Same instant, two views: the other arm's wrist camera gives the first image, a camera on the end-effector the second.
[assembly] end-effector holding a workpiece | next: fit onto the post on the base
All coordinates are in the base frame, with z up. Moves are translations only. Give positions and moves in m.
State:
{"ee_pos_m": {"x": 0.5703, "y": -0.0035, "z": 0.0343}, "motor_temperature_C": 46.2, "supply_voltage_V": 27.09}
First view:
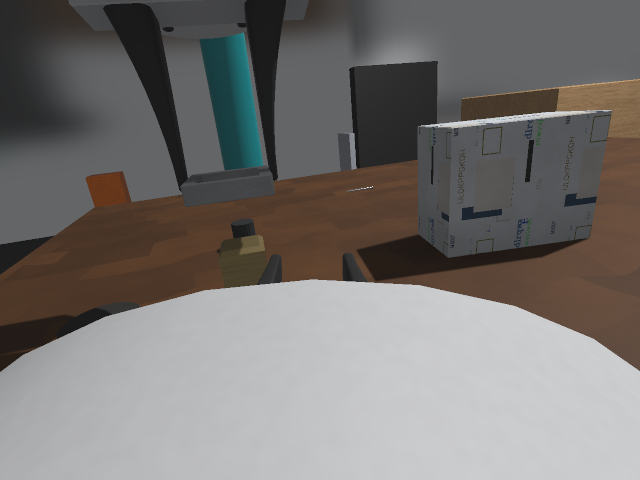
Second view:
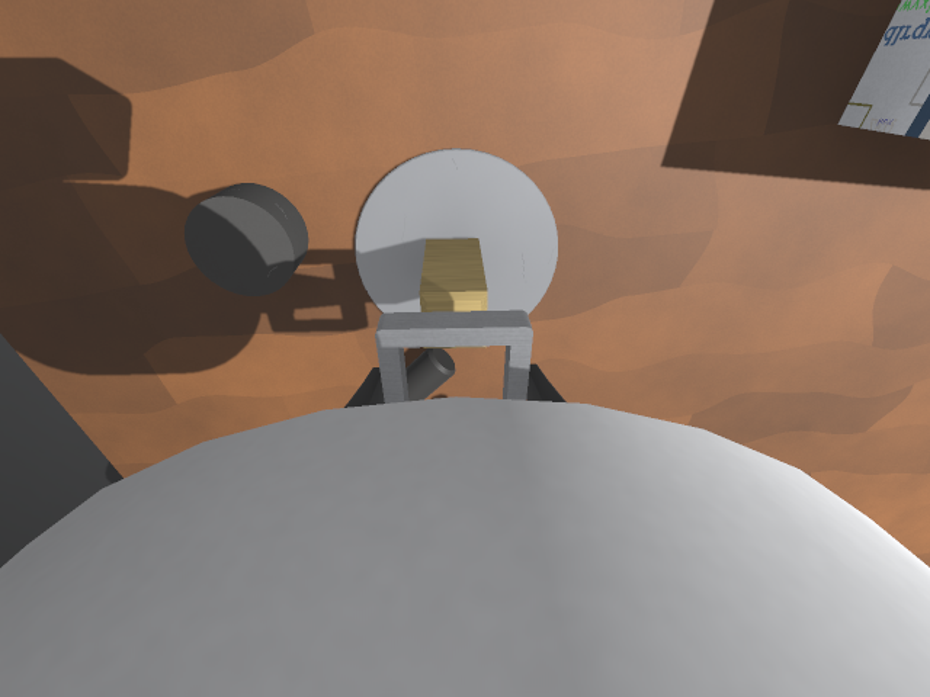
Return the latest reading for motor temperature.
46.2 C
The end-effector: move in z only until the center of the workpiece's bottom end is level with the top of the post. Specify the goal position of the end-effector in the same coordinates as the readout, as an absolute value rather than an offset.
{"x": 0.5703, "y": -0.0035, "z": 0.0108}
